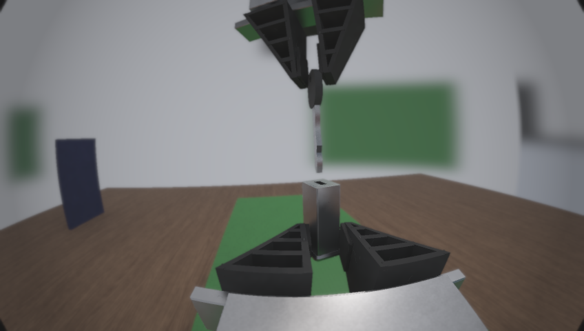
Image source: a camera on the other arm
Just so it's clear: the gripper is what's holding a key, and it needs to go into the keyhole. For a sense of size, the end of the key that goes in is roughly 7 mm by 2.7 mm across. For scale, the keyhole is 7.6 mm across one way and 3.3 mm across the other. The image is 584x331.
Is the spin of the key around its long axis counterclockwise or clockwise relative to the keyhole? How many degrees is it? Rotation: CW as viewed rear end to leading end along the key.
Unclear from this view: probably between 31° clockwise and 2° counterclockwise. A closer look or another angle would help.
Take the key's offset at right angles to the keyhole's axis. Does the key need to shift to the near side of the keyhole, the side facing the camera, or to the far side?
near
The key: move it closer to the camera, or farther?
Closer
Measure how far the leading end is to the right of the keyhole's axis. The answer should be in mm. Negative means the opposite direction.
0
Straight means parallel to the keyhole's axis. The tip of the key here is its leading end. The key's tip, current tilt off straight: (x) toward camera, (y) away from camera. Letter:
x
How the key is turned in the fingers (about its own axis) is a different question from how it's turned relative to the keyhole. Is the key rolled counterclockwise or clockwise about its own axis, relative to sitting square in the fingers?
counterclockwise
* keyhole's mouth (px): (320, 183)
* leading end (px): (319, 172)
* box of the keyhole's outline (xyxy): [313, 181, 327, 185]
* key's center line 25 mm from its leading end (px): (316, 122)
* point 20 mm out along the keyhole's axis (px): (318, 140)
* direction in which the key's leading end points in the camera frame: [0.04, 1.00, -0.01]
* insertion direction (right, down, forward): [0.05, 0.99, 0.14]
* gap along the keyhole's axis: 4 mm
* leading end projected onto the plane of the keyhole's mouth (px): (319, 181)
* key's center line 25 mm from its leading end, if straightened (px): (317, 121)
